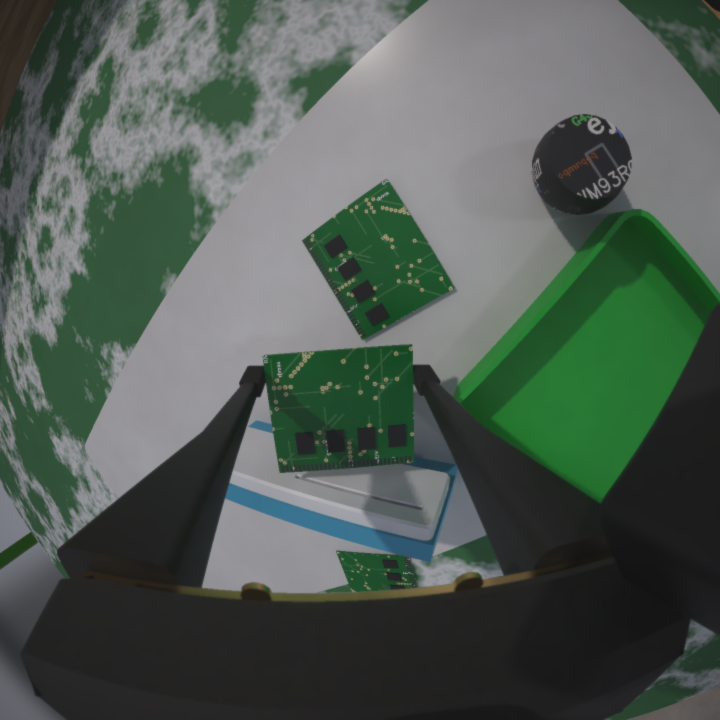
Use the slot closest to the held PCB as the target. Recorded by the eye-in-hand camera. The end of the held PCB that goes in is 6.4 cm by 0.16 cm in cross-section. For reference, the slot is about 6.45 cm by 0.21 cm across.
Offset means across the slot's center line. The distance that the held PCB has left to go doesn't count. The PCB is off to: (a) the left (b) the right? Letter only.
a

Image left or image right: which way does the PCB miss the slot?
Image left

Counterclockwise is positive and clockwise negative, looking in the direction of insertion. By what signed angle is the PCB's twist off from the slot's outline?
+26°

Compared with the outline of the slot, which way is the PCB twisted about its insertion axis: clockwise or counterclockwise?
It's twisted counterclockwise.

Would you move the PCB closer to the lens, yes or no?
Yes

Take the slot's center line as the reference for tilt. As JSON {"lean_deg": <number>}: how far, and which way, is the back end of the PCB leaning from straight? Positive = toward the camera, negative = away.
{"lean_deg": -4}

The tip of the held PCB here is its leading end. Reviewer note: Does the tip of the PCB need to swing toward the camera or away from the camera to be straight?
The tip needs to swing 4° away from the camera.

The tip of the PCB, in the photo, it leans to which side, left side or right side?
right

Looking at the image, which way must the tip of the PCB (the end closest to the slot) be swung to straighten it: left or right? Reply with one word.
left

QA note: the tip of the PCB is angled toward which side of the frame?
Right
